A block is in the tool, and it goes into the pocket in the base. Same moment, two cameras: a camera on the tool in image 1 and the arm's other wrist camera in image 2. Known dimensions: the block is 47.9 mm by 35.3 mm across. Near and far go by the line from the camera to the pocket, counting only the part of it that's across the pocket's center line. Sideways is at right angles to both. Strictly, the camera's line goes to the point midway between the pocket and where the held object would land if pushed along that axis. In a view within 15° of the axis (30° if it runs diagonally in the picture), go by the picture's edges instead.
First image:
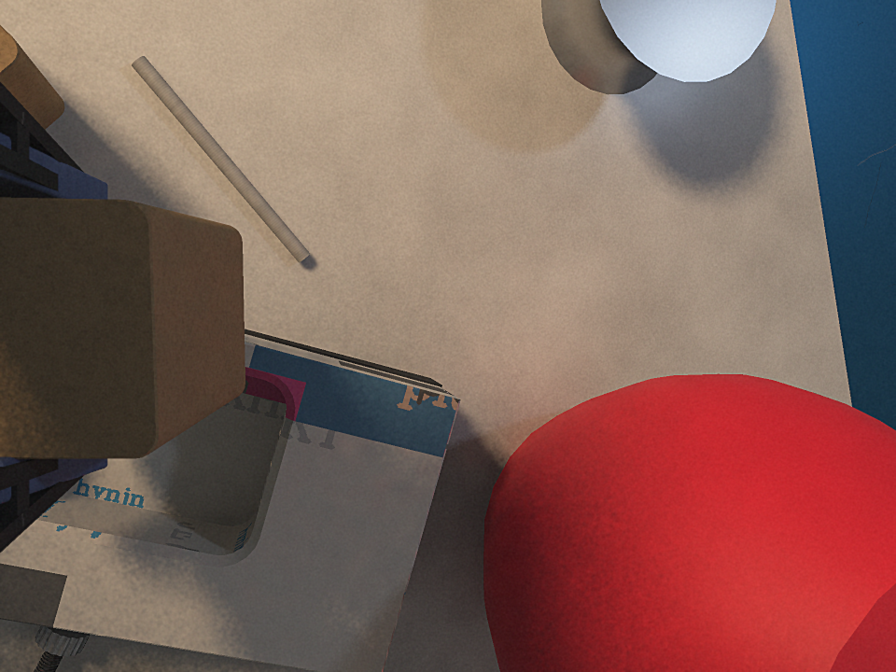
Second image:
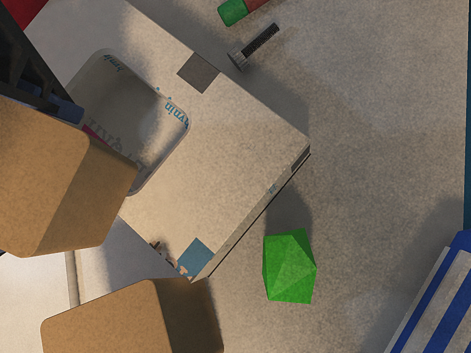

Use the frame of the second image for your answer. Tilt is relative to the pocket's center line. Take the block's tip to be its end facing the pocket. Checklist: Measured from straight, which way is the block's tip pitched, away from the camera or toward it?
The tip is pitched 10° away from the camera.
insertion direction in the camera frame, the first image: [-0.21, -0.06, 0.98]
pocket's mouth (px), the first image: (145, 448)
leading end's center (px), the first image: (123, 311)
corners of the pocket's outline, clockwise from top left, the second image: (103, 46), (193, 119), (127, 198), (42, 120)
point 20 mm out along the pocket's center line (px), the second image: (87, 102)
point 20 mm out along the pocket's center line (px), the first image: (121, 469)
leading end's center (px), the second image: (64, 181)
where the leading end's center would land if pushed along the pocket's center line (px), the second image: (85, 185)
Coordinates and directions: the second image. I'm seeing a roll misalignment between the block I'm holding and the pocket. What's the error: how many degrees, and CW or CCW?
16° CCW
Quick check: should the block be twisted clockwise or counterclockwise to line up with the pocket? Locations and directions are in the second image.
clockwise
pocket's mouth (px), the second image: (115, 119)
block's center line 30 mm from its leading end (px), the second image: (16, 168)
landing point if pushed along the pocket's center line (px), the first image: (139, 311)
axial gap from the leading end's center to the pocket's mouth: 13.2 mm
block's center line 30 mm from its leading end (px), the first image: (39, 322)
